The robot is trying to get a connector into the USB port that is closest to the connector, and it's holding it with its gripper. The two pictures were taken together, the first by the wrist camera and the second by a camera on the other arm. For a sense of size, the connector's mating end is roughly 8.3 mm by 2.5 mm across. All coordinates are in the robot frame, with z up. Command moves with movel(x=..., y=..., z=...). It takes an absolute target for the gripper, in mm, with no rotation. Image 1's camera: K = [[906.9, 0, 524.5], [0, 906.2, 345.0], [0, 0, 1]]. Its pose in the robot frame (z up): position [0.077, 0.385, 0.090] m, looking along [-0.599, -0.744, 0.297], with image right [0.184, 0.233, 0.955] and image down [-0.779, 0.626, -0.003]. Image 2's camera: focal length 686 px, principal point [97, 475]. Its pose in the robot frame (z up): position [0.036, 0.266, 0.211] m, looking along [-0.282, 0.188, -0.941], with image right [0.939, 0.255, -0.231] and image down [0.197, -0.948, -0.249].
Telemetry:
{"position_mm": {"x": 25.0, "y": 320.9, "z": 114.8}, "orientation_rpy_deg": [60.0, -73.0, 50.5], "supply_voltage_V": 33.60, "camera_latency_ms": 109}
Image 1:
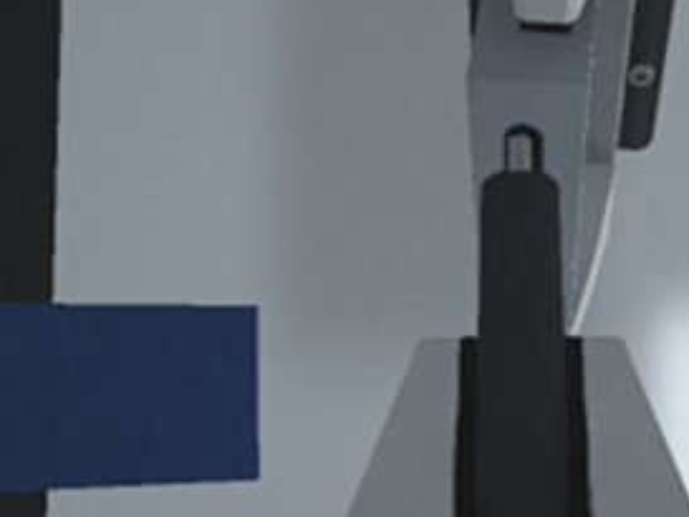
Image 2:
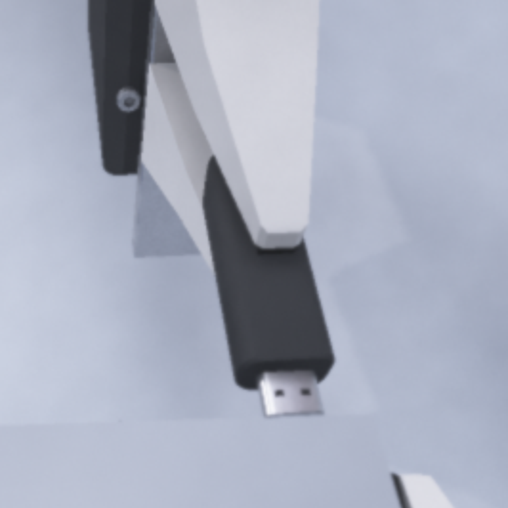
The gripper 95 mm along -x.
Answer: movel(x=-70.0, y=320.9, z=114.8)
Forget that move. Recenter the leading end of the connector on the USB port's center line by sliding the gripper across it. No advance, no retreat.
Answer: movel(x=21.2, y=319.7, z=115.8)
